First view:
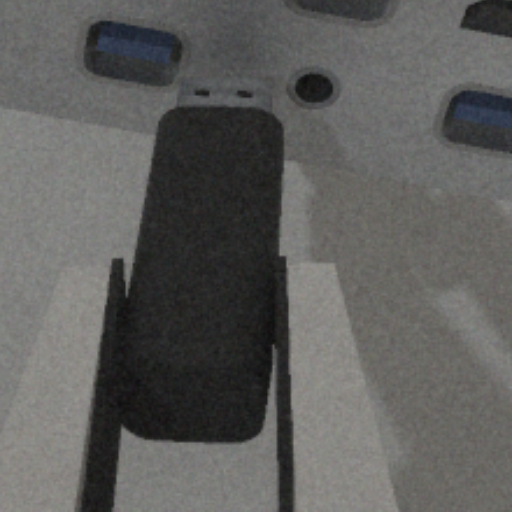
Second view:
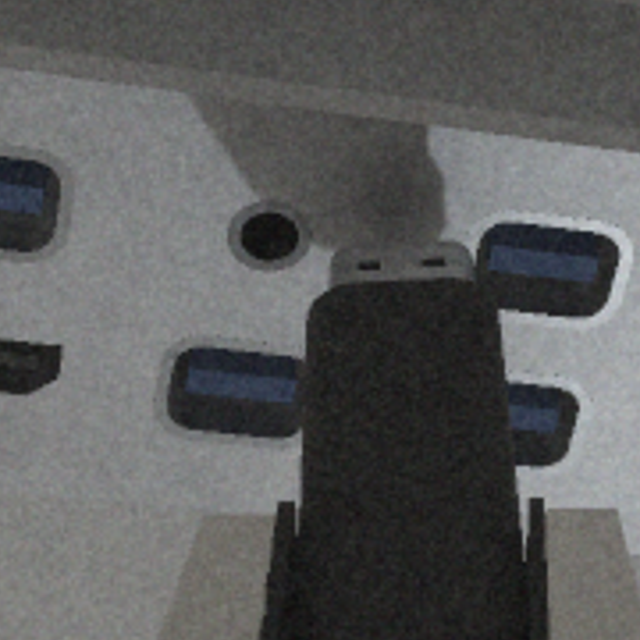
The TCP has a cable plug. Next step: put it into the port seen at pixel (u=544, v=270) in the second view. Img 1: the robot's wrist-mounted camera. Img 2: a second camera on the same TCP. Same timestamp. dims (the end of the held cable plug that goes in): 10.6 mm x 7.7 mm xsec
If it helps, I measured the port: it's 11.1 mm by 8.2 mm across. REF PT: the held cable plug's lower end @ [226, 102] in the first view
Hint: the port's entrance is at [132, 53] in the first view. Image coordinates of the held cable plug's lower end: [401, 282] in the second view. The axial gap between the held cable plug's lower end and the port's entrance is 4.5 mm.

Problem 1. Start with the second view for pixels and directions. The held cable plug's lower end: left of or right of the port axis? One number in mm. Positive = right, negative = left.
-10.8

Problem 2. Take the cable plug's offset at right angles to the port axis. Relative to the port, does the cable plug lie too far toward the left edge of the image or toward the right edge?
It lies too far toward the left edge.

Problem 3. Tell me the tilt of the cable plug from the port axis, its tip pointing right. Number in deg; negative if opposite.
0

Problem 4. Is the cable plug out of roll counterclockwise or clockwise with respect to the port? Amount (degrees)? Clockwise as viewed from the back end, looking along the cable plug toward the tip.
12° counterclockwise

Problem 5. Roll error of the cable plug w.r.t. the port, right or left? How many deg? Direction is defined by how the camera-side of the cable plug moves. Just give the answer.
12° left

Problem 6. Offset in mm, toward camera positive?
3.5 mm

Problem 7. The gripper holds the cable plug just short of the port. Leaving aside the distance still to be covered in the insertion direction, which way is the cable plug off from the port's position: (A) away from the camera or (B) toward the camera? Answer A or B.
B

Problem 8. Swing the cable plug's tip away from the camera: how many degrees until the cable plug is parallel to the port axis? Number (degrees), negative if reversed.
0
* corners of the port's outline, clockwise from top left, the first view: [90, 16], [186, 35], [174, 89], [80, 72]
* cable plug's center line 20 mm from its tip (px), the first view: [210, 236]
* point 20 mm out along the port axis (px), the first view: [106, 178]
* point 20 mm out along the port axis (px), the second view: [569, 447]
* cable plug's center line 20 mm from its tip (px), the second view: [408, 469]
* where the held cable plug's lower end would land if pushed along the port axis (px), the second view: [400, 246]
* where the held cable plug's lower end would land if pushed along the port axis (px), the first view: [228, 76]
